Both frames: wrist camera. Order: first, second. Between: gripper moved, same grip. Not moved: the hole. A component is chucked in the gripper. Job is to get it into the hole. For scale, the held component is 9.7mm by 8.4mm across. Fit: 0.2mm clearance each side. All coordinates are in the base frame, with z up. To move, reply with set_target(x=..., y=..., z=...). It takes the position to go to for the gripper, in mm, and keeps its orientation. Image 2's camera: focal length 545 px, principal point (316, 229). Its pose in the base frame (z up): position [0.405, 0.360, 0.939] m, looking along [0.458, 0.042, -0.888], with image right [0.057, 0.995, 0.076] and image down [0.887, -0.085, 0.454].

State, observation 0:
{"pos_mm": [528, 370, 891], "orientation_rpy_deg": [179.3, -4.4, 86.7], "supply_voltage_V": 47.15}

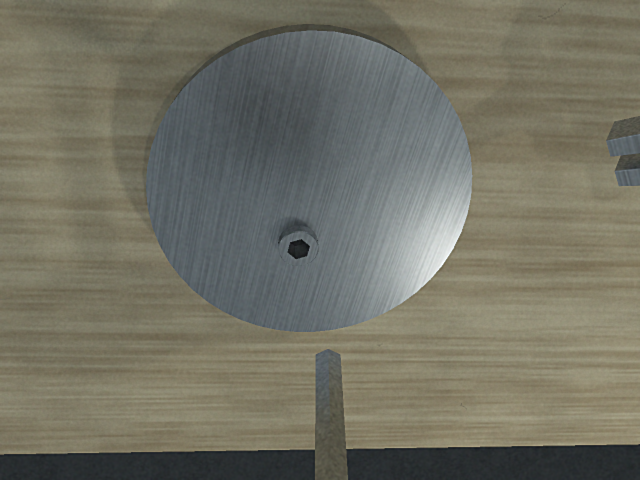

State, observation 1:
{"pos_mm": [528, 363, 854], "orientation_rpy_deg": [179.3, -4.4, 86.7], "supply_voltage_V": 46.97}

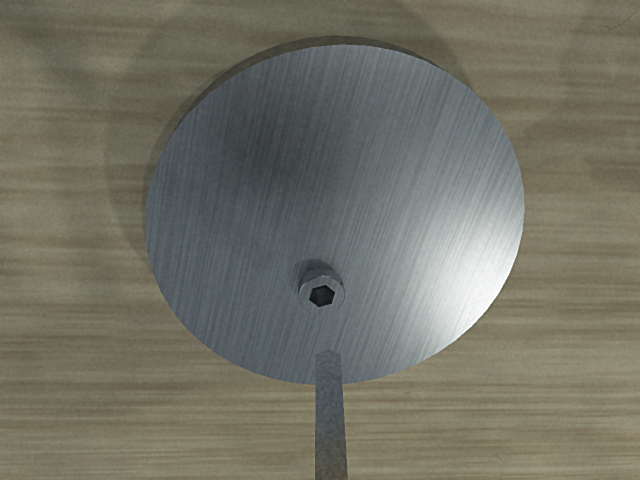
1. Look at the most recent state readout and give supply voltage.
46.97 V
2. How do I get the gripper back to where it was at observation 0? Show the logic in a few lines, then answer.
Now at [528, 363, 854]
Move by [0, 7, 37]
x: 528 + 0 = 528
y: 363 + 7 = 370
z: 854 + 37 = 891
Final answer: set_target(x=528, y=370, z=891)
